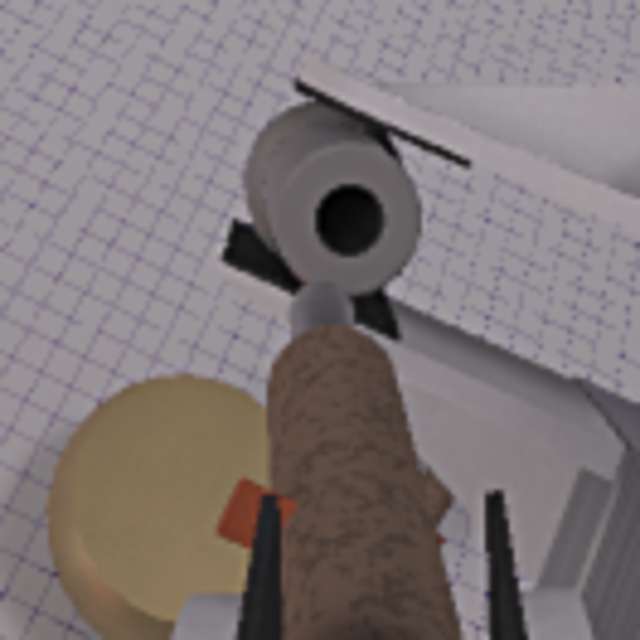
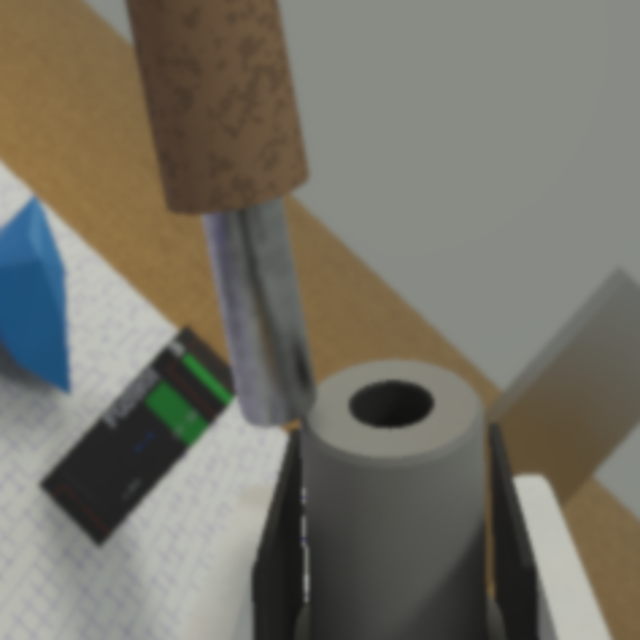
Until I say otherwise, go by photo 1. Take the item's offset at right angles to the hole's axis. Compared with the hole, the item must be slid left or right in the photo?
Right
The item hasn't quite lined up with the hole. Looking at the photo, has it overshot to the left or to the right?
It has overshot to the left.
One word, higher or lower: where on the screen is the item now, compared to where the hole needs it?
lower
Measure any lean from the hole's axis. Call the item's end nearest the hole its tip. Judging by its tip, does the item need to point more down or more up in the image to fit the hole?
down
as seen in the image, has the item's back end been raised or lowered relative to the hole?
it's been lowered.
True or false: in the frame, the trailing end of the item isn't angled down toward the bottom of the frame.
False
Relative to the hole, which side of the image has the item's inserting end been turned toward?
Right
